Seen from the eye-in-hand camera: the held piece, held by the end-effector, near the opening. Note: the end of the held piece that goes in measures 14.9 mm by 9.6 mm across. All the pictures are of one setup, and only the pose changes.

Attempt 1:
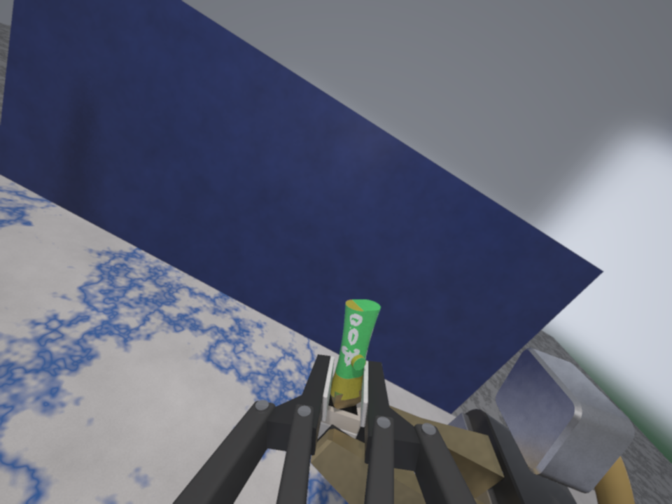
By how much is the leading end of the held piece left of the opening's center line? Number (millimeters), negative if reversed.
-1
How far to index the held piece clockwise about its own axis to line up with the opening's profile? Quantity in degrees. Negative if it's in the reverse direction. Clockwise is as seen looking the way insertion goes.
+32.0
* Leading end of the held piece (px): (343, 402)
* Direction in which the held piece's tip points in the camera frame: [-0.17, 0.95, 0.25]
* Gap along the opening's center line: 1 mm

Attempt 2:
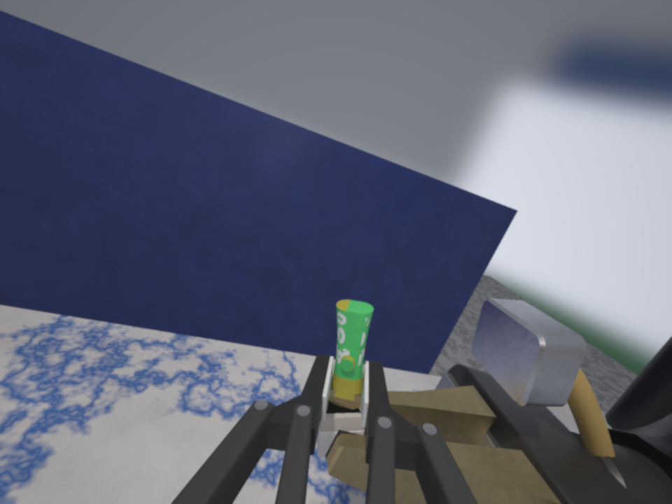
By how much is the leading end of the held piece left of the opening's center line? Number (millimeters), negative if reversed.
-2
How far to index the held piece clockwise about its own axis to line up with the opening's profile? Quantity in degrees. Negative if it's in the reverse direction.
-19.7
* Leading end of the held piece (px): (345, 402)
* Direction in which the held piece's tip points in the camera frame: [-0.07, 0.95, 0.30]
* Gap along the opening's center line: 2 mm

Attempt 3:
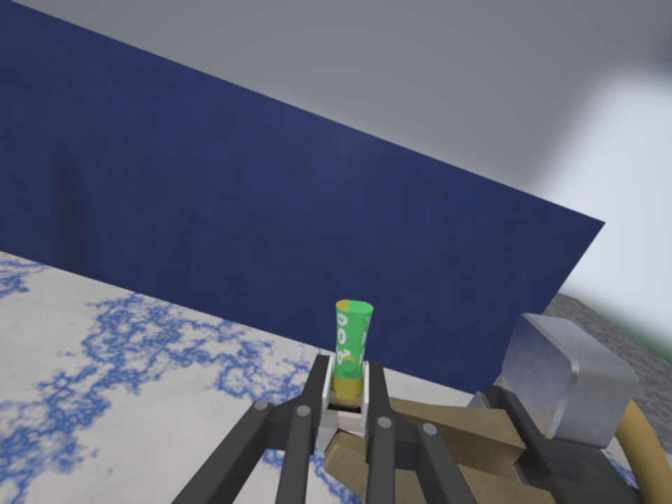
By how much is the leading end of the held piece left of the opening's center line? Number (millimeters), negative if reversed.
0
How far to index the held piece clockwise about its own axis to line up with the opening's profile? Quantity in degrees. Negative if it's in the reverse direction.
0.0
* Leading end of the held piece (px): (345, 402)
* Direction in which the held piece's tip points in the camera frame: [-0.07, 0.95, 0.30]
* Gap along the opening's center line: 0 mm

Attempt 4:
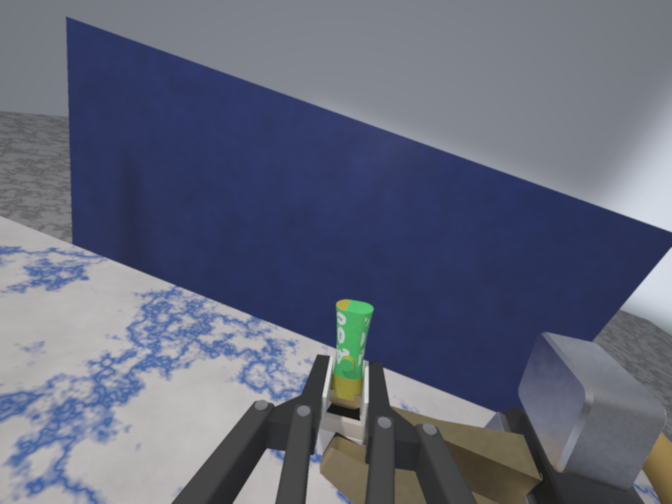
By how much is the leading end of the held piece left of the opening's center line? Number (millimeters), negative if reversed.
0
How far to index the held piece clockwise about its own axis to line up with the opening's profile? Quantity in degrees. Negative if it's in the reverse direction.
0.0
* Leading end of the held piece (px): (345, 402)
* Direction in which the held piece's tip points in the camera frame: [-0.07, 0.95, 0.30]
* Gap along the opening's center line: 3 mm

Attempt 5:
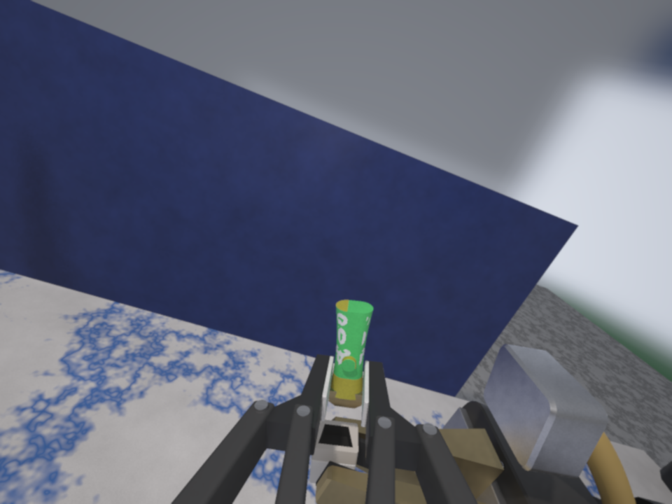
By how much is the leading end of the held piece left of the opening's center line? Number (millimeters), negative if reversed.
-2
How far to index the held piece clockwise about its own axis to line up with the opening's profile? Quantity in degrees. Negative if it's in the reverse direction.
-3.2
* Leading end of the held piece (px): (345, 402)
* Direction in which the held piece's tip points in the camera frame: [-0.07, 0.95, 0.30]
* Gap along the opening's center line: 18 mm

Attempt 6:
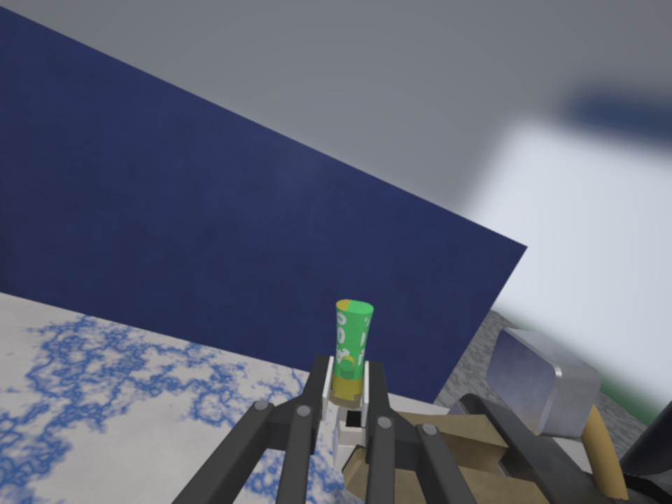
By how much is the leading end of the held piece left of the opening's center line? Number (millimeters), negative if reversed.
+8
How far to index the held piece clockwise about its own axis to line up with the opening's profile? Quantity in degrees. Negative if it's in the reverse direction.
-17.5
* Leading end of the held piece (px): (345, 402)
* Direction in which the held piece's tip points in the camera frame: [-0.07, 0.95, 0.30]
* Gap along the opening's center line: 12 mm

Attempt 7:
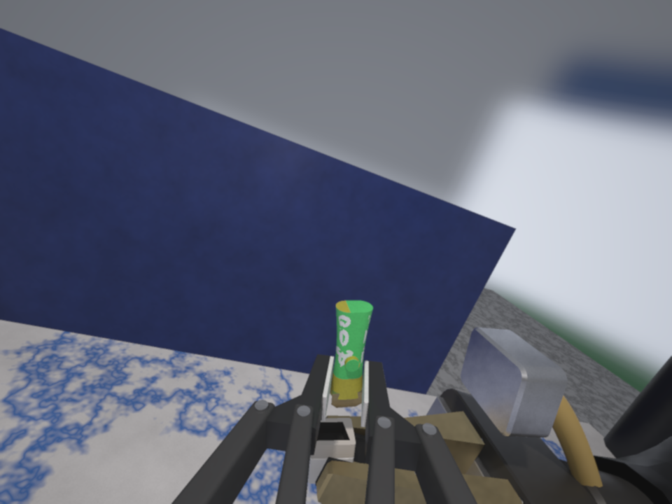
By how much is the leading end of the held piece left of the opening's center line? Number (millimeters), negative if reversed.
-5
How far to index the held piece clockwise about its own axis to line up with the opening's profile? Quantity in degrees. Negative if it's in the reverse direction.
+3.5
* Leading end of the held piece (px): (344, 402)
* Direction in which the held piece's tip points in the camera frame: [-0.07, 0.95, 0.30]
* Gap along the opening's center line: 19 mm

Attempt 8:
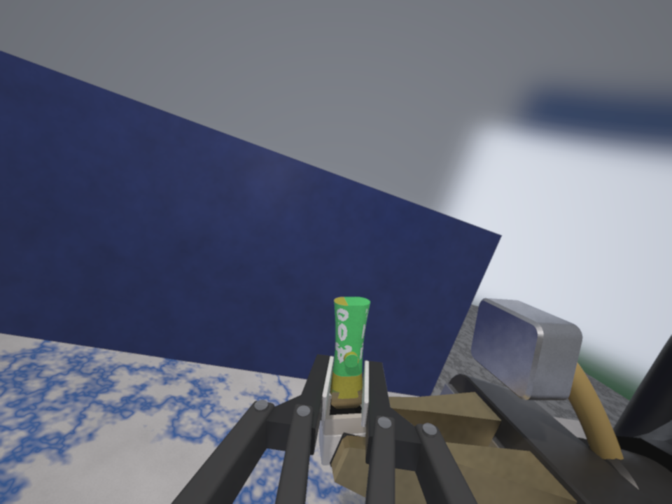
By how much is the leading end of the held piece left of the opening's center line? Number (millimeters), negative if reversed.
0
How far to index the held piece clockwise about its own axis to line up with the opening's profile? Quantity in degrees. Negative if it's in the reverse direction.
0.0
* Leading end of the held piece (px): (345, 403)
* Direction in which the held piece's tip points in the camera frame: [-0.05, 0.98, 0.19]
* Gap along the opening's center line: 1 mm
